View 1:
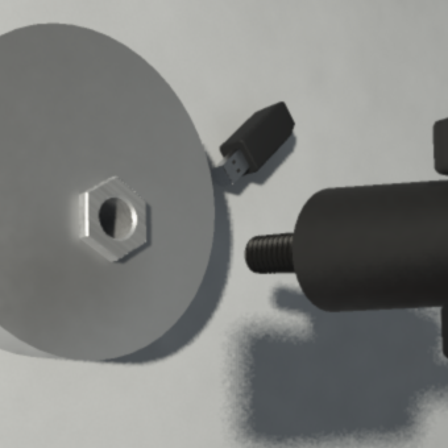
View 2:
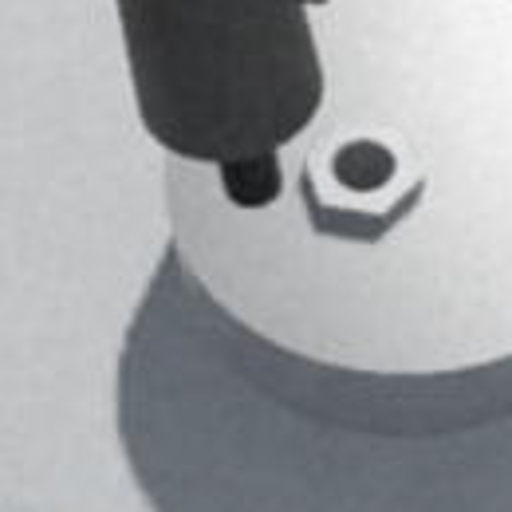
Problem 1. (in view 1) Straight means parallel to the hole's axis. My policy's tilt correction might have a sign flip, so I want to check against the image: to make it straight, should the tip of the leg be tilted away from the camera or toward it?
The tip should be tilted toward the camera.

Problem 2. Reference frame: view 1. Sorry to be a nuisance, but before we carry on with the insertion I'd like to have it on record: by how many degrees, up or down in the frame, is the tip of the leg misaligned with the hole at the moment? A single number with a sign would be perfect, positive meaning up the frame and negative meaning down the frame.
+3°

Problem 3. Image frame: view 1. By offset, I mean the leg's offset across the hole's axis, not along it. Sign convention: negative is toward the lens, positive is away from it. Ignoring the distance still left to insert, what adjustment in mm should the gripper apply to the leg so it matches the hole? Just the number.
-22.5

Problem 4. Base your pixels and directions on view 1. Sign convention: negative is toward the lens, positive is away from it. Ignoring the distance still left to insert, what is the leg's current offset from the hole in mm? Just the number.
22.5

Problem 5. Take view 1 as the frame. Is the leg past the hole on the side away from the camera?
Yes

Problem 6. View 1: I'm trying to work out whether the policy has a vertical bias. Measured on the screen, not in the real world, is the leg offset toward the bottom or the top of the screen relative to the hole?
Bottom

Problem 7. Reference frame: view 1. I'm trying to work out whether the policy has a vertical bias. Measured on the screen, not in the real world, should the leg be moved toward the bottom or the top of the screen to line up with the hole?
Top
